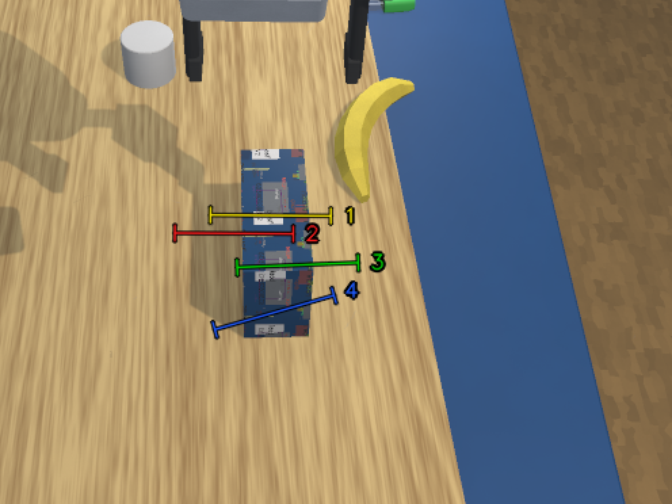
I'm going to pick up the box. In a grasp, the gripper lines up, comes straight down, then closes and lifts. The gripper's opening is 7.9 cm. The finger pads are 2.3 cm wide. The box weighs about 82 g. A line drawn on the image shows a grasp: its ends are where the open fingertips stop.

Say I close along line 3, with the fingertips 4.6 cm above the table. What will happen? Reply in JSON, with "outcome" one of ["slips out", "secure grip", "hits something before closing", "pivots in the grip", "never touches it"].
{"outcome": "secure grip"}
